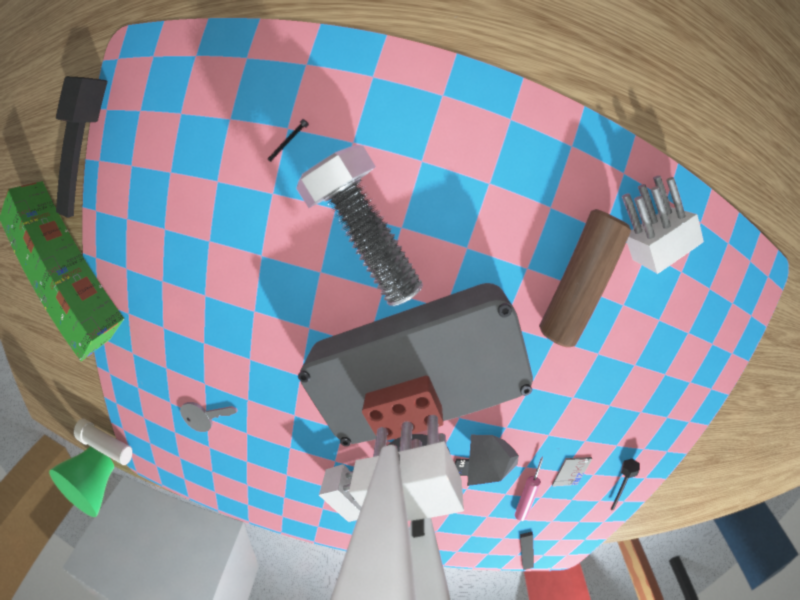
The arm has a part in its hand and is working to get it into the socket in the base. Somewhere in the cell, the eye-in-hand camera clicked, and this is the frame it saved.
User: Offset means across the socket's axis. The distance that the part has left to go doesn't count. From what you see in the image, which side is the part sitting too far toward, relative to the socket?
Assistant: The right

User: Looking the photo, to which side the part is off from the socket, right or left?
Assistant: Right

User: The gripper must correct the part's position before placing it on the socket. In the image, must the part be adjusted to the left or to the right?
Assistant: To the left

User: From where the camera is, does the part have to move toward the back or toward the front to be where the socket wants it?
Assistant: back
